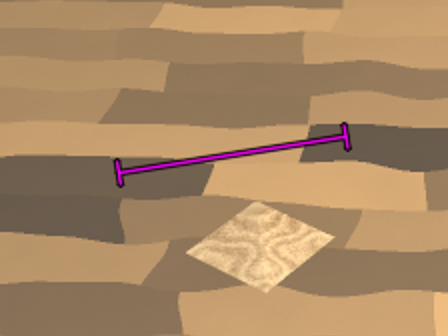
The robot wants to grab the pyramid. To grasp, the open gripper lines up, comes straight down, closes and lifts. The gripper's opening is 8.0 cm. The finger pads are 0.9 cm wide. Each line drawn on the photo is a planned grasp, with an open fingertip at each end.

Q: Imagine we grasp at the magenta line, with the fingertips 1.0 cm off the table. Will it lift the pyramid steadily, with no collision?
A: No
